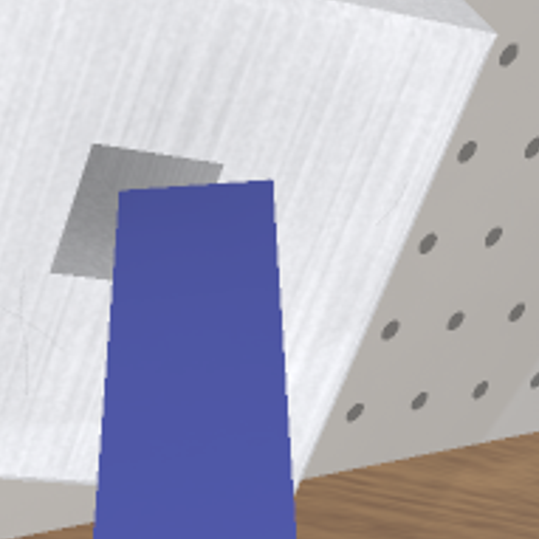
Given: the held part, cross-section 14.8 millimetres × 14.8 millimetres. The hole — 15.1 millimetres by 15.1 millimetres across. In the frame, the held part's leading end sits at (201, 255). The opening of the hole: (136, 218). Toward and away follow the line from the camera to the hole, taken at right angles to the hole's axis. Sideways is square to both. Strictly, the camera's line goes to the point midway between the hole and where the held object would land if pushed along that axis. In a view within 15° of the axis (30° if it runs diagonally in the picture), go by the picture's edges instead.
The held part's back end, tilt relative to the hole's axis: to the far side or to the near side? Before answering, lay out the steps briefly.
Tip at (201, 255)
30 mm back along its center line: (202, 410)
If it were straight, that would be at (320, 432)
The difference has a component of 67.9 px to the near side
At about 8.4 px/mm, that's 67.9 / 8.4 = 8.1 mm
Its back end leans asin(8.1 / 30) = 16° that way, so its tip points to the far side
=> Near side
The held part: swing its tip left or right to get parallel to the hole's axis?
Left
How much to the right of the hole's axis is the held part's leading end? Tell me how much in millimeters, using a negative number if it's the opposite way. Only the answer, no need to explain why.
3.5
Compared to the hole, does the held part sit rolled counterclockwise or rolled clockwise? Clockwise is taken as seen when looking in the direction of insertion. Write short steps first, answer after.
Across its tip, its midline runs from (126, 260) to (277, 249)
Matched to the hole, that would run from (130, 232) to (272, 277)
So it's rolled about 24° counterclockwise
=> Counterclockwise
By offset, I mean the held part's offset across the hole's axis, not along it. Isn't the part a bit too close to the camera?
Yes
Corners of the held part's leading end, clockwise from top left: (119, 190), (272, 179), (281, 317), (134, 327)
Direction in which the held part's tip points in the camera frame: [0.00, -0.59, 0.80]
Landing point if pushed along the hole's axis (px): (150, 178)
